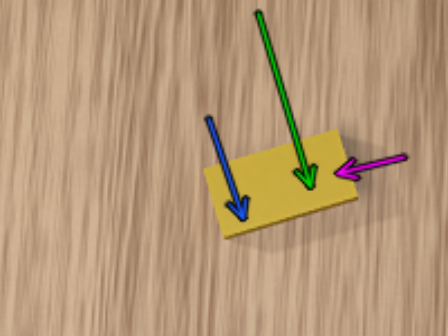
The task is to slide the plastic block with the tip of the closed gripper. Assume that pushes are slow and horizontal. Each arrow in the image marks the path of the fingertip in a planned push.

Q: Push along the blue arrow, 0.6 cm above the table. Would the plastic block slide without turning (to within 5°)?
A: No
